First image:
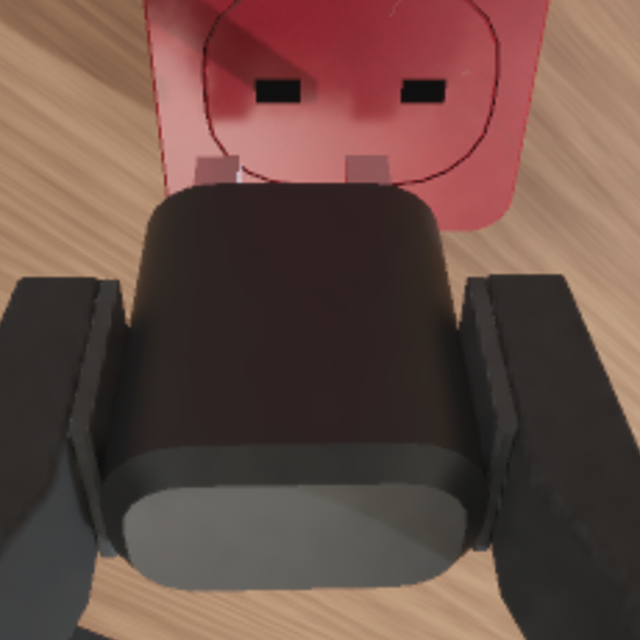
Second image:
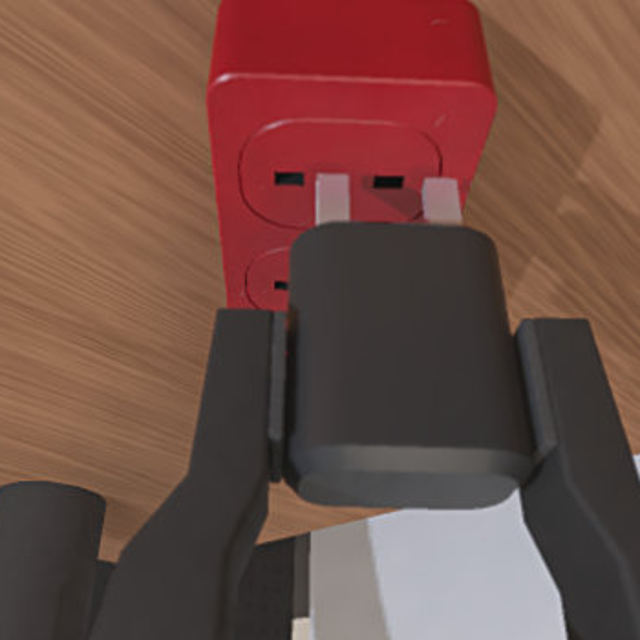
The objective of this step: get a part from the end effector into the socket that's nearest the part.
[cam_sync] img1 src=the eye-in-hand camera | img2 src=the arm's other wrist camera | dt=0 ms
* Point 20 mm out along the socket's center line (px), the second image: (340, 253)

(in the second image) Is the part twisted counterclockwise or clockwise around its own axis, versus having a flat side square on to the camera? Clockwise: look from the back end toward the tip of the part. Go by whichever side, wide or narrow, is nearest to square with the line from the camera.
Clockwise

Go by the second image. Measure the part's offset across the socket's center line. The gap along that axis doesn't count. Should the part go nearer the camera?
No
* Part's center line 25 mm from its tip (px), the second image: (391, 281)
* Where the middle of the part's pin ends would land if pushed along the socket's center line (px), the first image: (292, 137)
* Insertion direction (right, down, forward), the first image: [-0.03, -0.66, 0.75]
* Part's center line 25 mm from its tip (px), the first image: (293, 275)
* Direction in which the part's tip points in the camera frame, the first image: [-0.03, -0.66, 0.75]

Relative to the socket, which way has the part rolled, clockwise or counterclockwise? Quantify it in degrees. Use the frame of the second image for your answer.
0 deg
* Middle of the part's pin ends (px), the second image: (385, 181)
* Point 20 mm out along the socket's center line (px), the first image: (358, 168)
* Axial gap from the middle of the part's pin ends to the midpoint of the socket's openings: 7.4 mm
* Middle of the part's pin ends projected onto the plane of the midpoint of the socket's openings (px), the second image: (383, 155)
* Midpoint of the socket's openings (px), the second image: (338, 180)
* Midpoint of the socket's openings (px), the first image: (350, 91)
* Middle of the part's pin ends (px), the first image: (292, 164)

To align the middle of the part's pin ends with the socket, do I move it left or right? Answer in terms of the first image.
Right

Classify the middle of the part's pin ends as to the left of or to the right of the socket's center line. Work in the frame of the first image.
Left
